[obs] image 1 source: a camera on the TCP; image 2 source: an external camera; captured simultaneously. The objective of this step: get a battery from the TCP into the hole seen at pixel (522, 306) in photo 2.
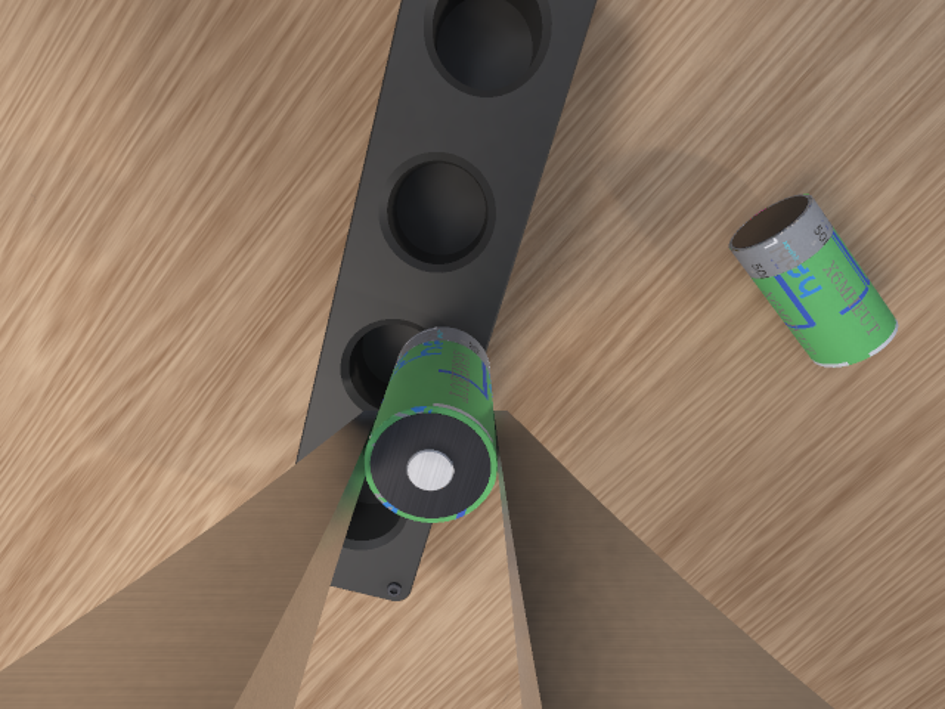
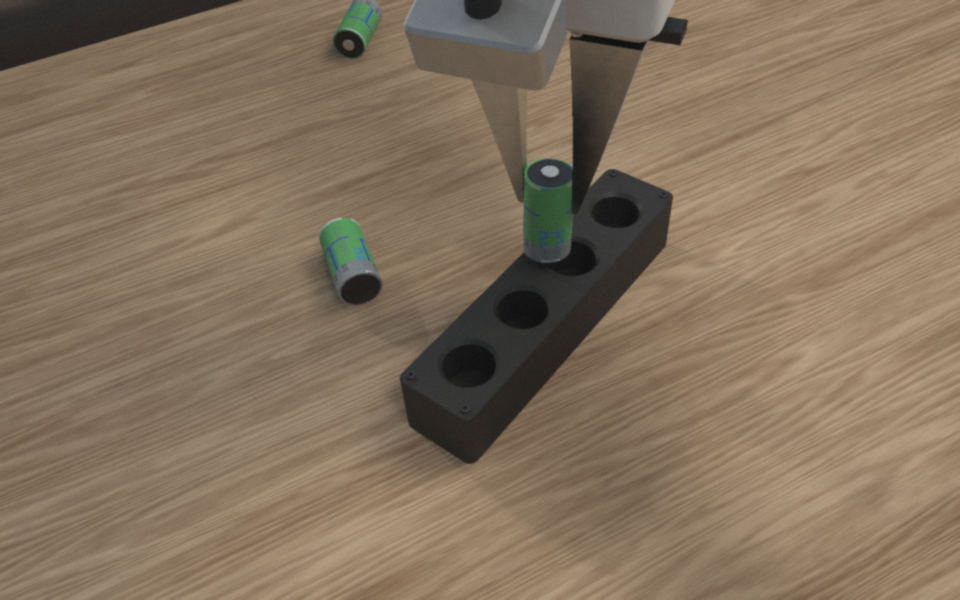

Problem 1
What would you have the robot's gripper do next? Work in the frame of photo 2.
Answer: Tilt the battery's tail end 3.0° nearer to the camera, pivoting on its tip. Shift the battery 12.8 mm to the left and 40.2 mm nearer to the camera. Then push it straight in.

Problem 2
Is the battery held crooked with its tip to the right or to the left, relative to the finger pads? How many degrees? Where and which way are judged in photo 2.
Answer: Left, 0.8°

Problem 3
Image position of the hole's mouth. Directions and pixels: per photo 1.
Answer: (437, 214)

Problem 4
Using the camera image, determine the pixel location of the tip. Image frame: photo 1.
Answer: (443, 371)

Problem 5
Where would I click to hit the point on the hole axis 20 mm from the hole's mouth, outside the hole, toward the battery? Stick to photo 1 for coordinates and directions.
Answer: (432, 218)

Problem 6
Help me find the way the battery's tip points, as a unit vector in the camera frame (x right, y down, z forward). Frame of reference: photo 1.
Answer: [0.01, -0.34, 0.94]

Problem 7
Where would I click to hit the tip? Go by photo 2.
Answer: (546, 247)

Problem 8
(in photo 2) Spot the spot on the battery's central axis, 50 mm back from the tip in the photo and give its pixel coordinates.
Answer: (550, 172)

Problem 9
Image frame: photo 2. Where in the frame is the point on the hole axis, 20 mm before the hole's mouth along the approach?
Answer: (522, 280)

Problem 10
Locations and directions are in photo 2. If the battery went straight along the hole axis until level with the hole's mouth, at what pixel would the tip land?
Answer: (546, 251)

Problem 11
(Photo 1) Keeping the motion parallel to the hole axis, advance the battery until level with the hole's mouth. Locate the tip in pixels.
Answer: (443, 367)

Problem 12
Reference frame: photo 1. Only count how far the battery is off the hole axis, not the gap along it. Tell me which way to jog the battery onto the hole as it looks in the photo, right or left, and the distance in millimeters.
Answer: Left, 1.2 millimeters

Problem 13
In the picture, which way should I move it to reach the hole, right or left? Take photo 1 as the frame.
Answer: left
